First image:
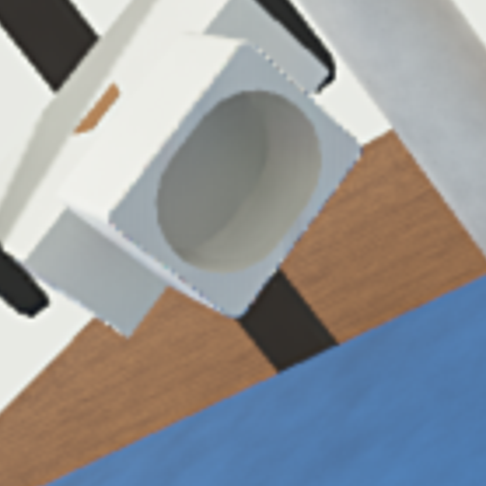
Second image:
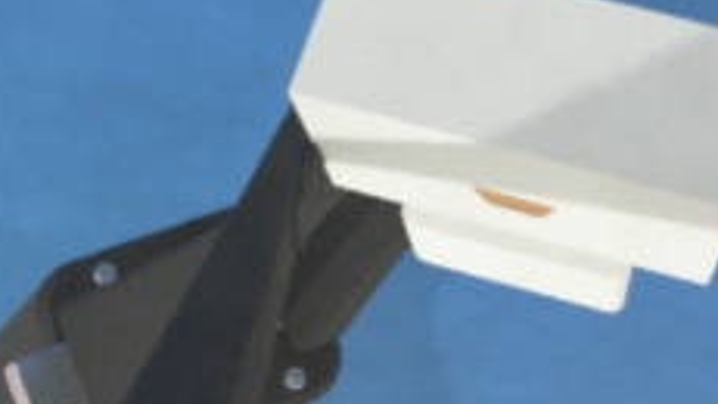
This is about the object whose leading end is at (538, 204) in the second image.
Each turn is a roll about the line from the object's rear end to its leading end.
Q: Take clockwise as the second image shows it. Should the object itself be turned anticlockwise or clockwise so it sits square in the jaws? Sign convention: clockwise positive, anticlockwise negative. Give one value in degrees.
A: -15

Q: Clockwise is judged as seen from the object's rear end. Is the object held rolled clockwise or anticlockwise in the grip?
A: clockwise

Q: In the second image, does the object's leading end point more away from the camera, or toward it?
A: away

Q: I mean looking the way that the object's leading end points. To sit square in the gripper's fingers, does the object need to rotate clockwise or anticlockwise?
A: anticlockwise
